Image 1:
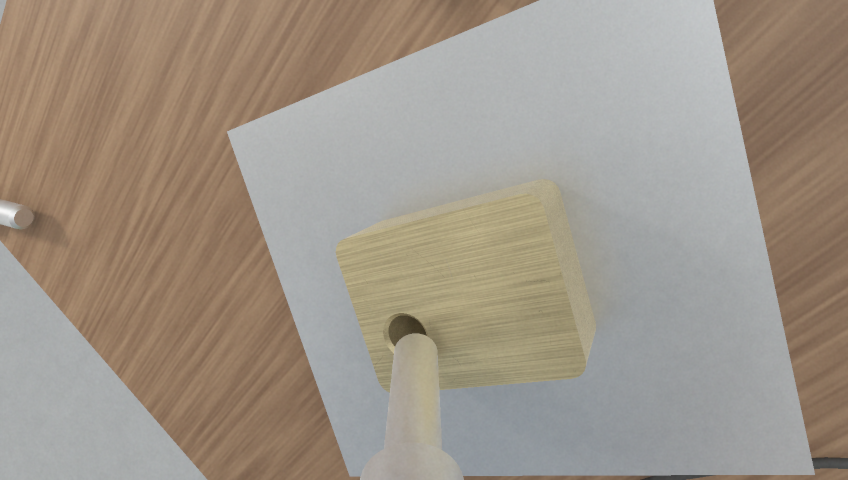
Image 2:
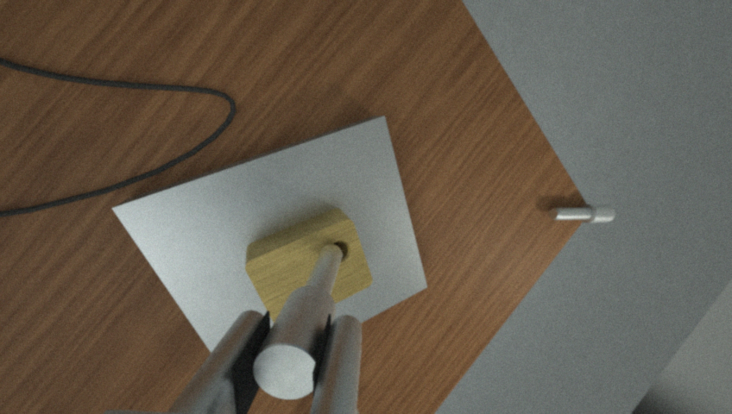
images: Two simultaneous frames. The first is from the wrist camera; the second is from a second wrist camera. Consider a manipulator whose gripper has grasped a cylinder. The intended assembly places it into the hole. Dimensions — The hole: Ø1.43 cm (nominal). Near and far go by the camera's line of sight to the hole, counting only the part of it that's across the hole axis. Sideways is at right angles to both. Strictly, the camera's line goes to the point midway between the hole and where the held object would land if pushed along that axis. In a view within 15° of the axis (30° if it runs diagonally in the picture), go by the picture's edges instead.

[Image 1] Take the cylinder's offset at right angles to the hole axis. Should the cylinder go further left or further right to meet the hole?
left

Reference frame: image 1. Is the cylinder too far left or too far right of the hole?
right

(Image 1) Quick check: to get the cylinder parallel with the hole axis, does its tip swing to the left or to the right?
Right
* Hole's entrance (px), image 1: x=405, y=336
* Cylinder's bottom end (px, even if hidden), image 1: x=415, y=350
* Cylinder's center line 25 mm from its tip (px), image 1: x=414, y=395
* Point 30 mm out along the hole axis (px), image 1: x=360, y=380
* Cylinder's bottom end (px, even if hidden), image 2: x=331, y=253
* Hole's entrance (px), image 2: x=338, y=252
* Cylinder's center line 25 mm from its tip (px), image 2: x=324, y=271
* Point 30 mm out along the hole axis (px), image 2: x=352, y=274
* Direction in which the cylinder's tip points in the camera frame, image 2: [0.03, -0.24, 0.97]
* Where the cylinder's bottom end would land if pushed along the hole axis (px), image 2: x=330, y=250
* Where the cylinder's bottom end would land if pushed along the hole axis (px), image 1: x=420, y=345

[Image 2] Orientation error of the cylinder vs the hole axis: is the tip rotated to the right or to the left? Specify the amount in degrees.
20° right

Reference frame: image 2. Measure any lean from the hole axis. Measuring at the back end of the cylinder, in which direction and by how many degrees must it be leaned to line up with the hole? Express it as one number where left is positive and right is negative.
-20°

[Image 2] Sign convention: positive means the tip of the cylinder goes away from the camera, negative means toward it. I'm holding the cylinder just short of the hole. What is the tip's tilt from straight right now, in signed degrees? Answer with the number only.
13
